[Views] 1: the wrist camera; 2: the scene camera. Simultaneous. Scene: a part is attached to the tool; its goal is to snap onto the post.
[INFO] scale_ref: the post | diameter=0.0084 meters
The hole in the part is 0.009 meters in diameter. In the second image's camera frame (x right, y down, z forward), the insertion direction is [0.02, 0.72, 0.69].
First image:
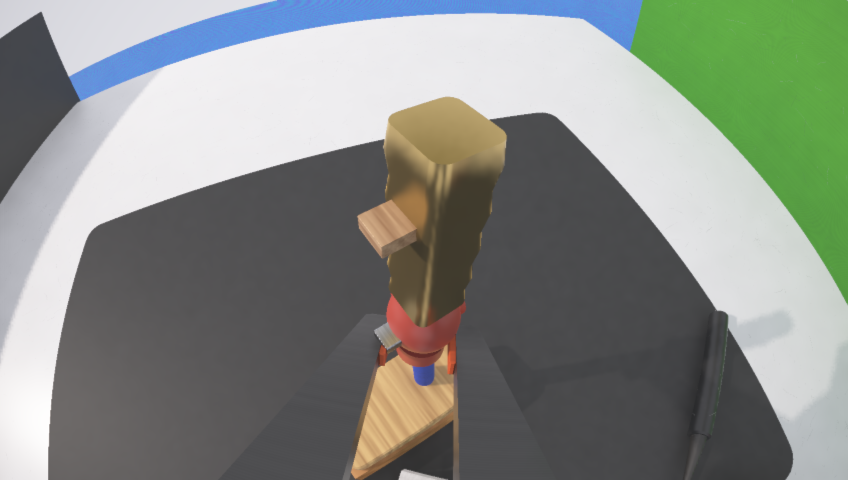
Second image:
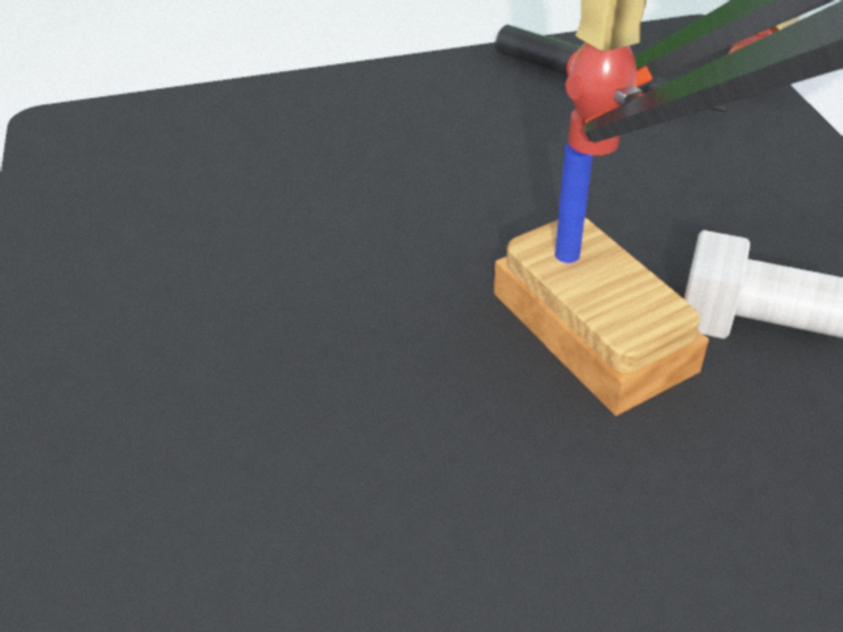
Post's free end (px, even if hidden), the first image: (421, 336)
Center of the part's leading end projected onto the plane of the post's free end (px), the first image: (420, 347)
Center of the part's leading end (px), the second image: (593, 143)
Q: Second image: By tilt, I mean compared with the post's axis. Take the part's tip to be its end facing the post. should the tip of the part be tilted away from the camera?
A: yes
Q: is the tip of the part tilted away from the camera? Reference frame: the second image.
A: no
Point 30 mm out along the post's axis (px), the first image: (419, 286)
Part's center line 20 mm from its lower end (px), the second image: (601, 80)
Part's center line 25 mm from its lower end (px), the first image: (424, 307)
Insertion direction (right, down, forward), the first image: [0.02, 0.63, 0.78]
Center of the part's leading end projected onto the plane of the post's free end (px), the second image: (592, 149)
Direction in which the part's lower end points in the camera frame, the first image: [-0.06, 0.61, 0.79]
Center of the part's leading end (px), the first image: (419, 344)
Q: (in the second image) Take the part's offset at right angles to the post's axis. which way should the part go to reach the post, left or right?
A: left
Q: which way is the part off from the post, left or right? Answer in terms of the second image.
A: right
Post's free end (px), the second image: (579, 148)
